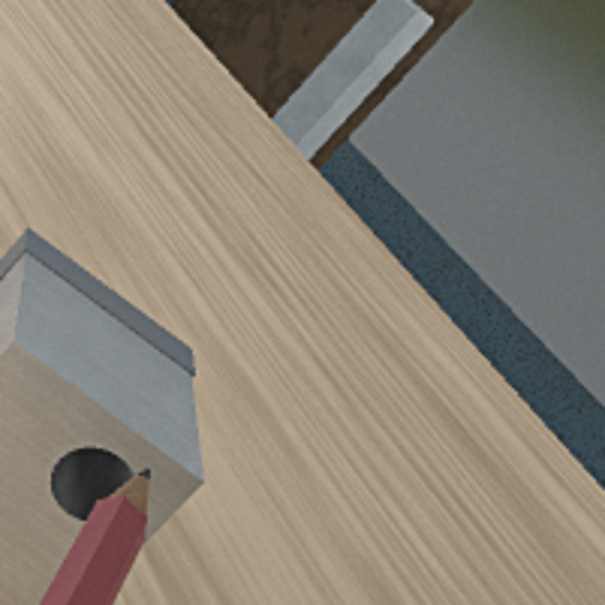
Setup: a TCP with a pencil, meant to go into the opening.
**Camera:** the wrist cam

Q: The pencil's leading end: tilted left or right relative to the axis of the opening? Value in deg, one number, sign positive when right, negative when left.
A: +17

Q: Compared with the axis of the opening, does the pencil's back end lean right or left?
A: Left

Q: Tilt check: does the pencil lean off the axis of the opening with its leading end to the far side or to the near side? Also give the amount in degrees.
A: Near side, 1°

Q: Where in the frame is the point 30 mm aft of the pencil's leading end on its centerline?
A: (86, 585)

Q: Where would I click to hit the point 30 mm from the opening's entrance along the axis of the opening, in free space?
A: (91, 590)

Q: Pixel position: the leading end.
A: (147, 470)

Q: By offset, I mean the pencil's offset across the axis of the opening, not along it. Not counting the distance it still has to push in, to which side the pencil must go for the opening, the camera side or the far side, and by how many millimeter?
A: To the far side, 20.7 mm.

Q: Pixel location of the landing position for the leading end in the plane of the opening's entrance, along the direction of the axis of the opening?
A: (142, 381)

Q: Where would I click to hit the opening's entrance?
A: (93, 485)

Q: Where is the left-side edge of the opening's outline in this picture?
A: (50, 482)

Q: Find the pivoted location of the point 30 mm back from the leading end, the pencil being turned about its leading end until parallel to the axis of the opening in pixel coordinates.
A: (153, 591)

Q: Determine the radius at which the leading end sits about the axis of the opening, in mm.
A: 22.5 mm
